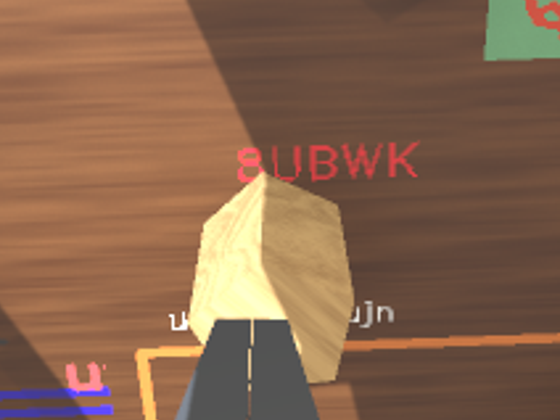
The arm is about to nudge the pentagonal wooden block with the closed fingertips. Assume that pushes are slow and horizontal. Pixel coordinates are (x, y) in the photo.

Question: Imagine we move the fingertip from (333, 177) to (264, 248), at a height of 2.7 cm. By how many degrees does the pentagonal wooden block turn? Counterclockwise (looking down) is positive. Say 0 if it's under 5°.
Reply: 26
